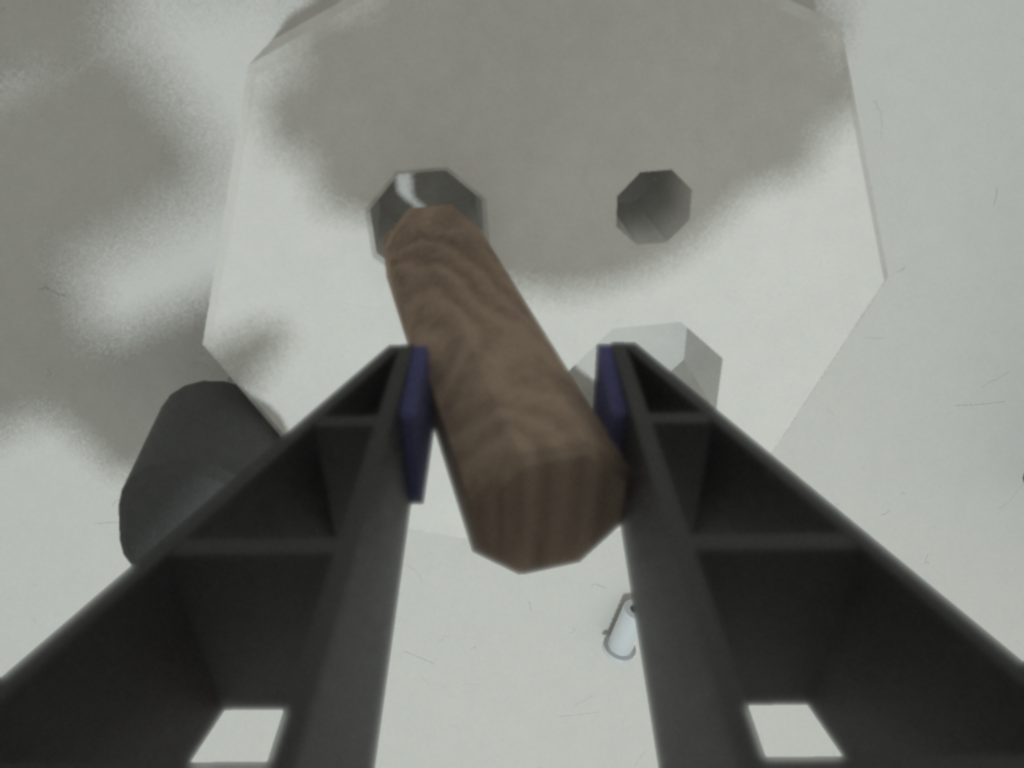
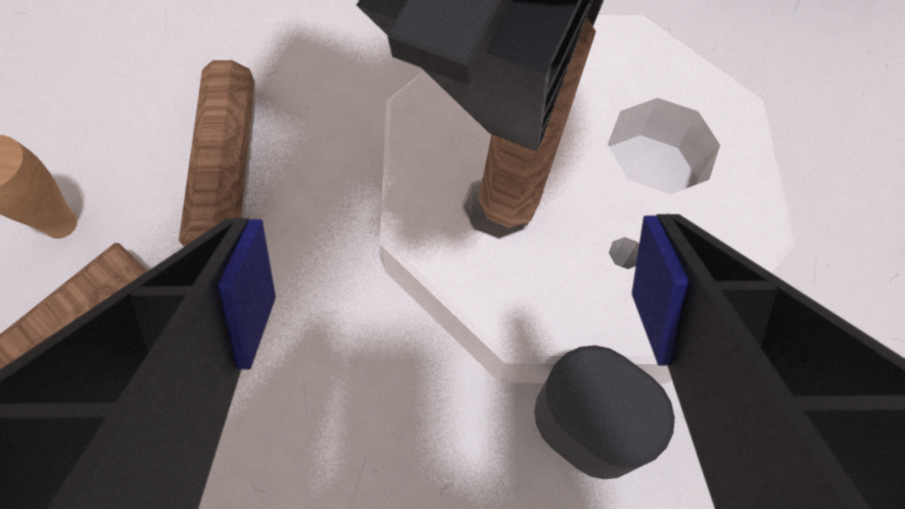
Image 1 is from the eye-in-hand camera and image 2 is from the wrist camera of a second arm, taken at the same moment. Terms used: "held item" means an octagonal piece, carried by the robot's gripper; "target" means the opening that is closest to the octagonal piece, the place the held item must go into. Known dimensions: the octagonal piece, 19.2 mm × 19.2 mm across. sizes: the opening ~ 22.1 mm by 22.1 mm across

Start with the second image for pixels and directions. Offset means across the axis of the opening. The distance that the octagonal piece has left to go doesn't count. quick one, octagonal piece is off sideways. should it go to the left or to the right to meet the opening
to the left
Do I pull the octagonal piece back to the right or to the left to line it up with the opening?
left
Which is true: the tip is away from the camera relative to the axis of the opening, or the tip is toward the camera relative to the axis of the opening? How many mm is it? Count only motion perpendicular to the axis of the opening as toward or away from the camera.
Toward, 0.5 mm
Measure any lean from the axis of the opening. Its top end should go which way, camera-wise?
Toward the camera.
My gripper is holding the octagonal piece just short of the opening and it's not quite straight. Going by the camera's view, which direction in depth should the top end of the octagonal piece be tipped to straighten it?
Toward the camera
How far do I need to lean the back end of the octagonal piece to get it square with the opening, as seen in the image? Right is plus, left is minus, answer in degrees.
-3°
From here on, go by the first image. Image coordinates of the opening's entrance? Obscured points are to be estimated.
(428, 228)
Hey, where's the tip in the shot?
(432, 250)
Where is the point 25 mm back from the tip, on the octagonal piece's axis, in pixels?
(458, 308)
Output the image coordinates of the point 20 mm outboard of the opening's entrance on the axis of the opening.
(431, 269)
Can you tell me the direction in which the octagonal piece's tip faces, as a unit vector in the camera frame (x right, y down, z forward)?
[-0.27, -0.54, 0.80]
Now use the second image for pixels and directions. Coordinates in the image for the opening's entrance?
(498, 205)
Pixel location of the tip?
(508, 203)
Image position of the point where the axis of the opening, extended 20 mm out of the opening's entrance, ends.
(502, 177)
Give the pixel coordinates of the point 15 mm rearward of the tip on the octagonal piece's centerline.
(515, 177)
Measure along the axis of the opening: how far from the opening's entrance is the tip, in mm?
3.6 mm
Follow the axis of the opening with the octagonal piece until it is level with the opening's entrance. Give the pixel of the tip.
(507, 208)
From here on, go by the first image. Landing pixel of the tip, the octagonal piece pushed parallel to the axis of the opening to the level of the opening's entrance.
(431, 243)
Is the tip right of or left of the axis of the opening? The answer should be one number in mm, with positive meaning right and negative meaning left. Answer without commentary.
0.4
